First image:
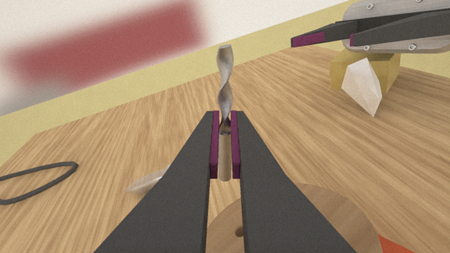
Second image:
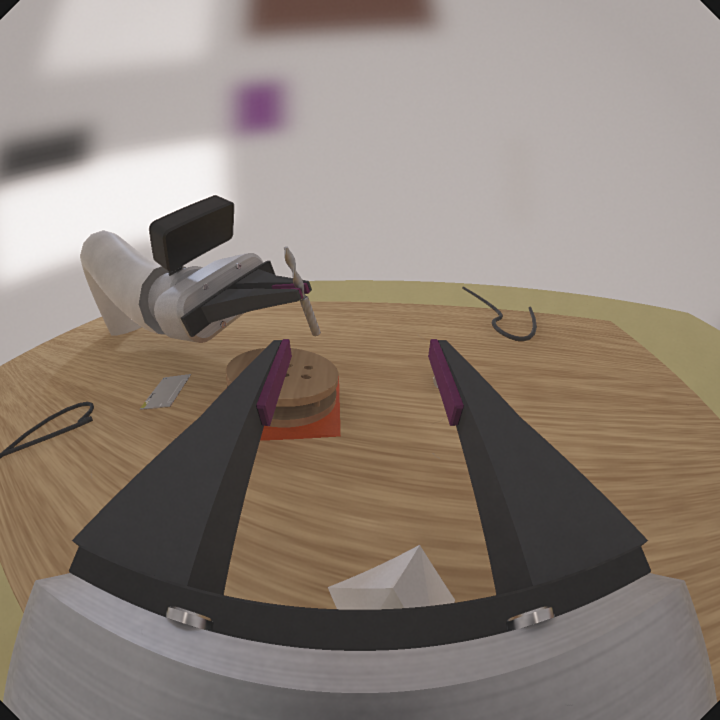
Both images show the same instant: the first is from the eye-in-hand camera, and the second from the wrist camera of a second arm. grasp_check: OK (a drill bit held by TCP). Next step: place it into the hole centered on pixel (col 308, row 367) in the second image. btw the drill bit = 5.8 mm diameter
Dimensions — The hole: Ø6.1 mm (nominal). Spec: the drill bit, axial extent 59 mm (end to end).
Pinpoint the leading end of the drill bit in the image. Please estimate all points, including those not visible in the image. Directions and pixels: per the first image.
(225, 177)
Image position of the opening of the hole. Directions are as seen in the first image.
(240, 231)
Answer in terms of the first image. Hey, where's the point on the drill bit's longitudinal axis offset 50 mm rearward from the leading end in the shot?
(225, 74)
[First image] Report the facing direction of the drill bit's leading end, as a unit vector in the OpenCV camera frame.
[0.00, 0.83, 0.55]
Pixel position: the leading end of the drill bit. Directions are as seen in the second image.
(316, 334)
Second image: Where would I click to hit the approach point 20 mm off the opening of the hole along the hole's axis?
(310, 340)
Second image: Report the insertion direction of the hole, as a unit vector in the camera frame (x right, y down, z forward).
[-0.14, 0.91, 0.39]
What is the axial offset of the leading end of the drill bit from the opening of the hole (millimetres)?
26 mm
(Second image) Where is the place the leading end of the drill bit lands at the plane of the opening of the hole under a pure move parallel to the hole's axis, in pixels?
(313, 371)
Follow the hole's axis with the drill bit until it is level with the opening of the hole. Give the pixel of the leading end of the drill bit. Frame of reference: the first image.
(244, 220)
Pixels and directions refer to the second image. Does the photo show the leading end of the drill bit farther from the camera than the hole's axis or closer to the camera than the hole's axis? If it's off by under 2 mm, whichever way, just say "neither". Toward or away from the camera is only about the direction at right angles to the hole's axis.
Closer
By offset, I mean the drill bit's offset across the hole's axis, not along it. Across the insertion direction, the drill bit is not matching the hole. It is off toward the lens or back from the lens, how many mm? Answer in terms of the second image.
Toward the lens, 5 mm.
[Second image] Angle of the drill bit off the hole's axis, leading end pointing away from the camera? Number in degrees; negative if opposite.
10
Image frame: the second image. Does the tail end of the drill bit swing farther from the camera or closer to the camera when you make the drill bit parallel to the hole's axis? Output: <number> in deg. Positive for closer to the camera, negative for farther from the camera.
-10
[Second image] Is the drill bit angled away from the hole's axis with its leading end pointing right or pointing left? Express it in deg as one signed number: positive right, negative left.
23
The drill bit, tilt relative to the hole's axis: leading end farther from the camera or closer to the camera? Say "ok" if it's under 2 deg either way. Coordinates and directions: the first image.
Farther
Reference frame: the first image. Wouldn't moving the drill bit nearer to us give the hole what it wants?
Yes
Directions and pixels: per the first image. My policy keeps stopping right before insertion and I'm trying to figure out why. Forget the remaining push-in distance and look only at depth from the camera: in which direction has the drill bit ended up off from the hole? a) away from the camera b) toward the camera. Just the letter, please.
a
